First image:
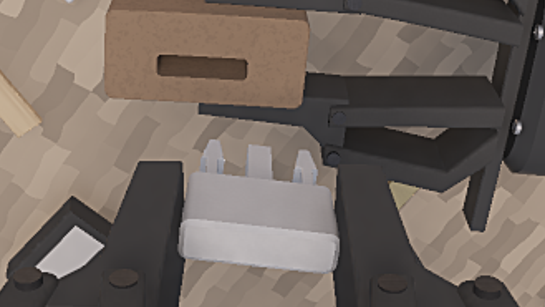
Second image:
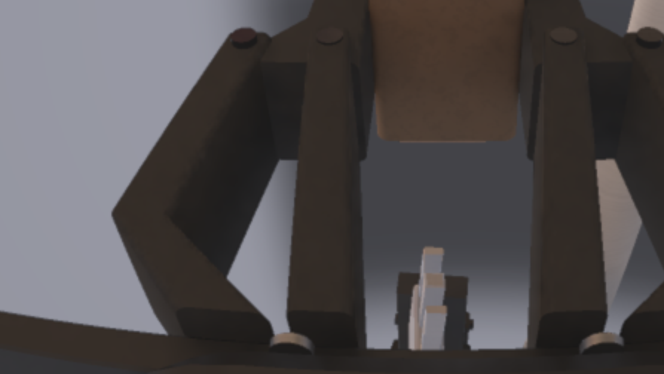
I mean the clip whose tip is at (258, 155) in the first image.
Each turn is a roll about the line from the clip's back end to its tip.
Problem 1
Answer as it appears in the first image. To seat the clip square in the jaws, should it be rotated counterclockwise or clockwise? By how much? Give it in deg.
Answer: counterclockwise, 6°
